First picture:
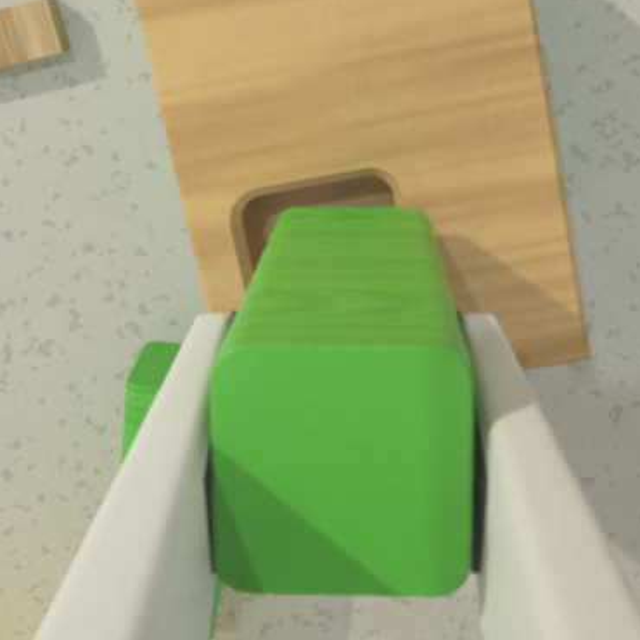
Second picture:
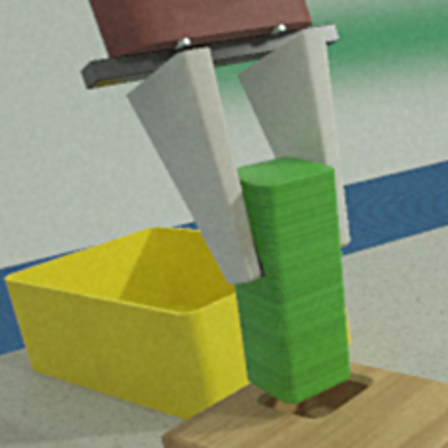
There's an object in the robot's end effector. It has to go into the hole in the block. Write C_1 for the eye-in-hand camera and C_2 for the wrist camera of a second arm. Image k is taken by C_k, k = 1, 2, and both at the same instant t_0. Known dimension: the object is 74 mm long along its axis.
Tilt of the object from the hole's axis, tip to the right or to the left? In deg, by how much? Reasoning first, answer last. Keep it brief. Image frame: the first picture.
Tip at (354, 282)
50 mm back along its center line: (347, 387)
If it were straight, that would be at (353, 419)
The difference has a component of 7.4 px to the left
At about 7.56 px/mm, that's 7.4 / 7.56 = 1.0 mm
Its tail end leans asin(1.0 / 50) = 1° that way, so its tip points to the right
Final answer: right, 1°
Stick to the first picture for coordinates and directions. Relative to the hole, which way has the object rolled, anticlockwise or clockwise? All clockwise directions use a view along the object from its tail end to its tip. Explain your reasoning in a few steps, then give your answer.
Across its tip, its midline runs from (279, 281) to (429, 283)
Matched to the hole, that would run from (280, 295) to (427, 269)
So it's rolled about 11° clockwise
Final answer: clockwise
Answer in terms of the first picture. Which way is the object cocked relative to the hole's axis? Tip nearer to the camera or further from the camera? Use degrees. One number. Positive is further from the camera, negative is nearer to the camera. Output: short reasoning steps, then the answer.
If it were straight, the object would be seen about 21° from end-on
It's seen about 16° from end-on
Its tail end leans 21 - 16 = 5° nearer to the camera, so its tip points further from the camera
Final answer: 5
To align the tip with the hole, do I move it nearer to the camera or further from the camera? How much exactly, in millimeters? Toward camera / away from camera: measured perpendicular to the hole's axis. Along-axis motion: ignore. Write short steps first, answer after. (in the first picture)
The first picture: tip at (354, 282), hole at (327, 262)
The second picture: tip at (299, 377), hole at (315, 390)
Let g be the gap along the axis, d the offset away from the first picture's camera, and s the offset to the right in the first picture
s ≈ 5.1 mm
In the first picture it looks 3.2 mm out along the axis: 0.34 g + 0.94 d - 0.04 s = 3.2
In the second picture it looks 5.4 mm out along the axis: 0.9 g + 0.38 d - 0.22 s = 5.4
Solving: g = 6.7 mm, d = 1.2 mm
Final answer: nearer, 1.2 mm
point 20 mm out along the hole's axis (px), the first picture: (324, 302)
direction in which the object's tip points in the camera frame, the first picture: [0.03, -0.10, 0.99]
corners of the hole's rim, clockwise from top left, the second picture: (257, 400), (312, 366), (373, 380), (319, 417)
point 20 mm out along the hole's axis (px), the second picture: (307, 339)
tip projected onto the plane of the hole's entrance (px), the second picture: (302, 395)
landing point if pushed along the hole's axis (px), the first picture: (354, 269)
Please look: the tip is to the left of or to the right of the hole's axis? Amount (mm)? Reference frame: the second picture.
left, 5.0 mm
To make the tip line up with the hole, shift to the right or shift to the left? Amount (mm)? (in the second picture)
right, 5.0 mm
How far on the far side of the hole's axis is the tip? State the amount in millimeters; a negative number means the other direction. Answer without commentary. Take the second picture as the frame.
-1.5
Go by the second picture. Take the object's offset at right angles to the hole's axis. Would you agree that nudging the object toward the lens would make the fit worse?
Yes
